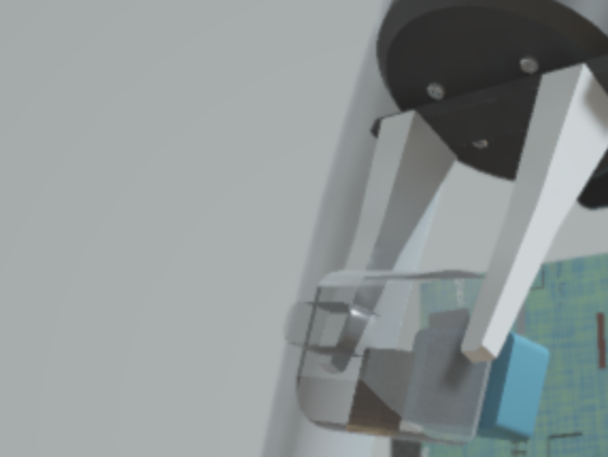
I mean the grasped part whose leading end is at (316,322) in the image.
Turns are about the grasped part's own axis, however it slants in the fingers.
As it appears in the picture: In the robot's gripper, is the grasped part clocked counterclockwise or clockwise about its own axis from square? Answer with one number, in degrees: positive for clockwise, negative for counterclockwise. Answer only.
6

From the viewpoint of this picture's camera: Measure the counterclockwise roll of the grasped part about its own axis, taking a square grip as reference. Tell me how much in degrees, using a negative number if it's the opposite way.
-6
